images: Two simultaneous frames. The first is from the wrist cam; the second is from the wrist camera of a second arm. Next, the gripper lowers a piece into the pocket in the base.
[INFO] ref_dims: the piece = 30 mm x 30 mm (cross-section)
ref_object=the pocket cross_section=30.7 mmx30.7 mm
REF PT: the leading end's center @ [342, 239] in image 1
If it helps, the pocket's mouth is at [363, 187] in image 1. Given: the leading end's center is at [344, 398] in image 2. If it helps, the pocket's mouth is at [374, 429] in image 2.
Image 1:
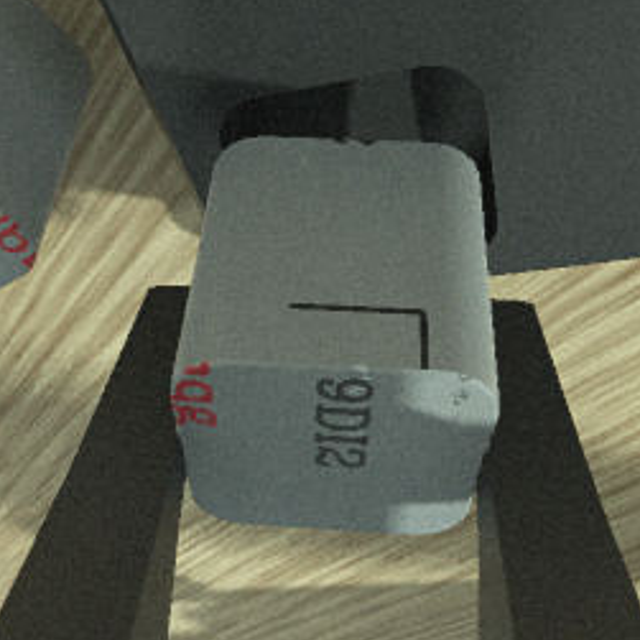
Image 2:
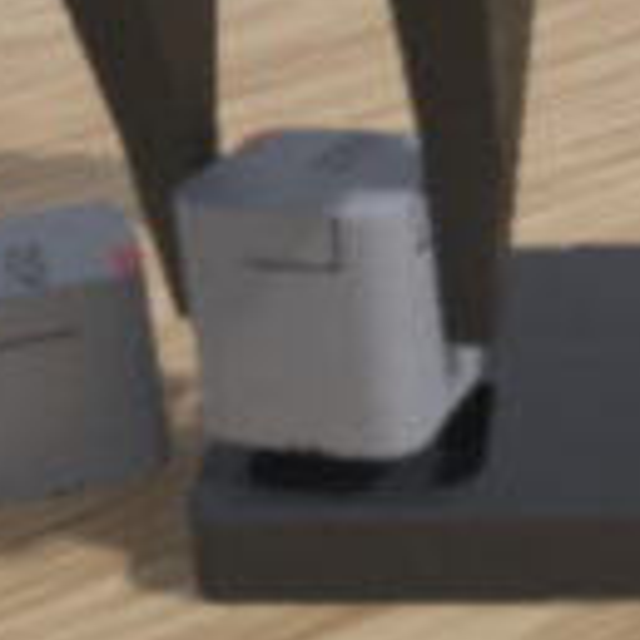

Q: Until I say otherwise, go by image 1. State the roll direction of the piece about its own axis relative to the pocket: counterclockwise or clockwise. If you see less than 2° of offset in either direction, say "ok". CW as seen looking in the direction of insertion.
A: clockwise
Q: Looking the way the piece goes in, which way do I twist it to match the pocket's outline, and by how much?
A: Counterclockwise, 14°
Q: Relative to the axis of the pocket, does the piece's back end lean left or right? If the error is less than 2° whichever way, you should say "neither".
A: neither
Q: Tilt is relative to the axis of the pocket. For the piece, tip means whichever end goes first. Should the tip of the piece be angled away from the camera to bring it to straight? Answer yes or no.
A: no
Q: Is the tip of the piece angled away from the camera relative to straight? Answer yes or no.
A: yes
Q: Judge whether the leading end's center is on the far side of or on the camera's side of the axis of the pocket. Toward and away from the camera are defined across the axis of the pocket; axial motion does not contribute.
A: far side
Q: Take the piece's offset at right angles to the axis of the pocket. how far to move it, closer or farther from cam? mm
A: closer, 3.1 mm
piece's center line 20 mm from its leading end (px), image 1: [334, 369]
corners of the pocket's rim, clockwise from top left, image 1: [203, 107], [480, 55], [501, 255], [277, 284]
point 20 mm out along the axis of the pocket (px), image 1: [360, 314]
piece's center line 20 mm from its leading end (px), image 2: [330, 254]
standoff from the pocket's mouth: 5.9 mm
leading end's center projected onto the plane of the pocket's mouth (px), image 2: [348, 438]
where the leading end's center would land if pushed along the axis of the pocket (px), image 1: [343, 205]
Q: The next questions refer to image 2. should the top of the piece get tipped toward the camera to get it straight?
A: yes
